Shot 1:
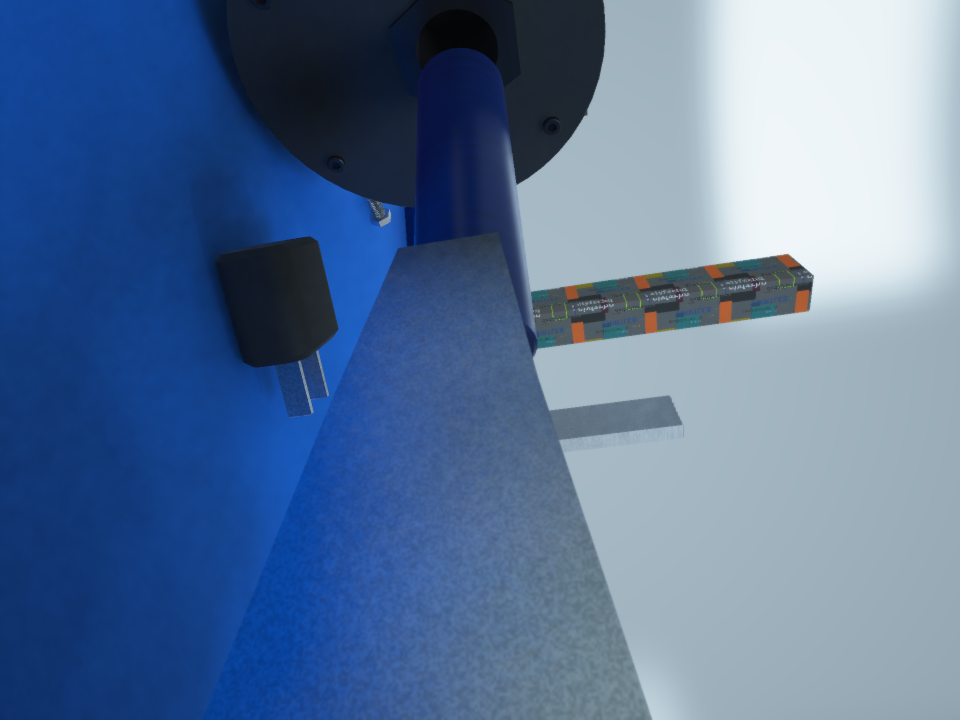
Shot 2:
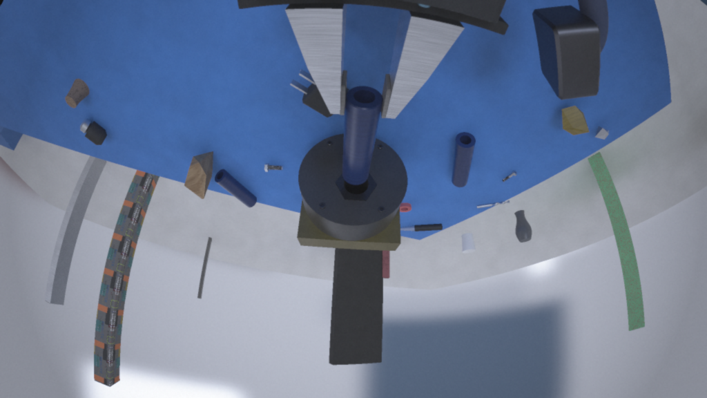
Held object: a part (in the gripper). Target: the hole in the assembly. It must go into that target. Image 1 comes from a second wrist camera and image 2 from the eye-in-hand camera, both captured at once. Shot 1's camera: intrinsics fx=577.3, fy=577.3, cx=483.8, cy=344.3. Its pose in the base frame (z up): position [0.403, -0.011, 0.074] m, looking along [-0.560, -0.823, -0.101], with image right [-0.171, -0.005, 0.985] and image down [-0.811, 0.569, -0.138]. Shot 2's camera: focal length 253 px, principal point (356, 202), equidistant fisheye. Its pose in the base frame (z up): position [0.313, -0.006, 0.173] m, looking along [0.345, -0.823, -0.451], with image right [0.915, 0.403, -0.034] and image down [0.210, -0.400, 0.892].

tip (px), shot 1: (460, 90)
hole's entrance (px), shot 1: (457, 52)
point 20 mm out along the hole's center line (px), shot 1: (459, 96)
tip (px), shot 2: (355, 173)
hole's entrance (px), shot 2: (356, 183)
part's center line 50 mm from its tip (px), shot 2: (360, 130)
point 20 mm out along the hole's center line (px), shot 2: (357, 170)
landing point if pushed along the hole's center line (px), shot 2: (354, 183)
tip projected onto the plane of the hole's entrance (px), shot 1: (459, 58)
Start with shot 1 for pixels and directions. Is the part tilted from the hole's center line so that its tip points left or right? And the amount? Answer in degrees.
0.0 deg
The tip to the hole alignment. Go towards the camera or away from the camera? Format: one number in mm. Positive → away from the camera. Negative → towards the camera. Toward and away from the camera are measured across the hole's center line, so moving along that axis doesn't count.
-2
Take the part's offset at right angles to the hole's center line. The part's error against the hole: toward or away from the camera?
Away
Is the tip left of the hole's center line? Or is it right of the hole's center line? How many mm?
0 mm
